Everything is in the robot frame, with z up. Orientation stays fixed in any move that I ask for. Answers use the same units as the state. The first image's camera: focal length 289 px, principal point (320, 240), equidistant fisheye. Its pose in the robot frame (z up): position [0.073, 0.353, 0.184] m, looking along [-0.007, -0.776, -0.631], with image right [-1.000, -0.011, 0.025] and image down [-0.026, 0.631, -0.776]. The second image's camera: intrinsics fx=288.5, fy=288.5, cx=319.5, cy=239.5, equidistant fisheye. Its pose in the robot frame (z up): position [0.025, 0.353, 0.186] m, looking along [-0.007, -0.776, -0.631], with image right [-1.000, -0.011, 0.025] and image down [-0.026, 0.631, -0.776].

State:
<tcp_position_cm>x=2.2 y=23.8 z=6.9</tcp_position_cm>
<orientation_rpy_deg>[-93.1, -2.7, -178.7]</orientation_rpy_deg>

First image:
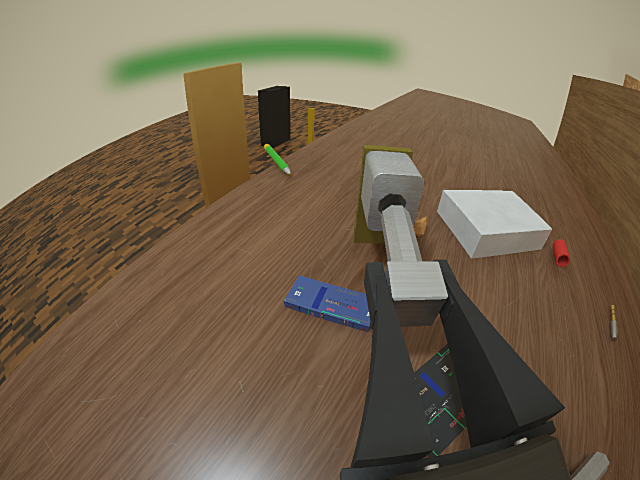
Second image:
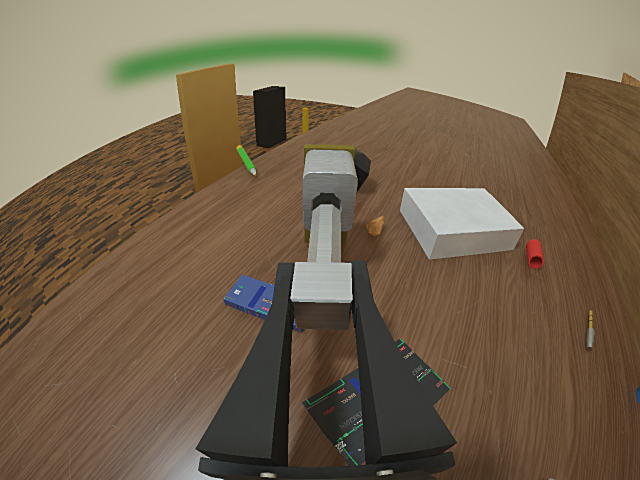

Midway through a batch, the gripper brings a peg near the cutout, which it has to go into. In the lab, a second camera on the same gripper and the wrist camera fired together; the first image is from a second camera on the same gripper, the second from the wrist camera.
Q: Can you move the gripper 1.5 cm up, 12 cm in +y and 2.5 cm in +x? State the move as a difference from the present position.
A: x=2.5 y=12.0 z=1.5
